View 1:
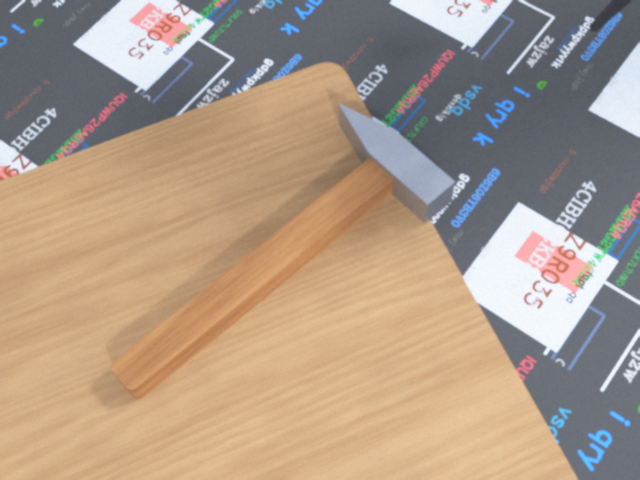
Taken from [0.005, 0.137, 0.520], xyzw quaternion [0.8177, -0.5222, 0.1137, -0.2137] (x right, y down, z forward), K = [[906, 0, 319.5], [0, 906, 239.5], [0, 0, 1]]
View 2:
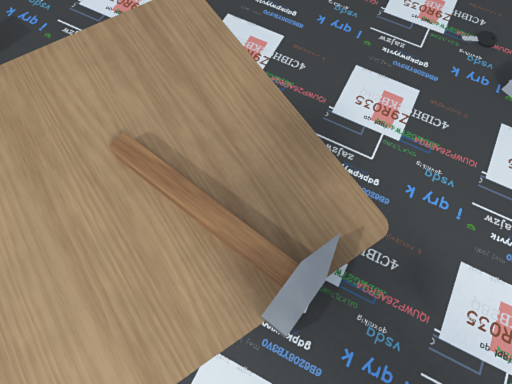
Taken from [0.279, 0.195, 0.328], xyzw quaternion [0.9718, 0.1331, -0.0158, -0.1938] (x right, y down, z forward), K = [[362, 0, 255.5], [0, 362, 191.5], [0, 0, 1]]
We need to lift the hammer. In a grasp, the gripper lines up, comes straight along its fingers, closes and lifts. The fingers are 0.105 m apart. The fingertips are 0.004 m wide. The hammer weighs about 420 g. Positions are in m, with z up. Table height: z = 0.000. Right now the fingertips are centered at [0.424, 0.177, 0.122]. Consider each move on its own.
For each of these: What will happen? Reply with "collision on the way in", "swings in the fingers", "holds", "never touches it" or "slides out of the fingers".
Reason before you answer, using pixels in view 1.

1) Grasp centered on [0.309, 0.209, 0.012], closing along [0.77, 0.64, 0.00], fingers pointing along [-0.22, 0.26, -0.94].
Open fingertips: [425, 124] and [476, 257]
Their height above the table: 0.012 m
Way in: clear.
The fingers overlap it by 0.009 m from their tips.
They meet a corner or a slope.
That's too steep for friction to hold.
Answer: slides out of the fingers

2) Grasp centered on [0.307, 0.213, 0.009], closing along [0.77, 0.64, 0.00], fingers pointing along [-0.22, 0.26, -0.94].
Open fingertips: [418, 127] and [468, 259]
Their height above the table: 0.009 m
Way in: clear.
The fingers overlap it by 0.017 m from their tips.
They meet a corner or a slope.
That's too steep for friction to hold.
Answer: slides out of the fingers
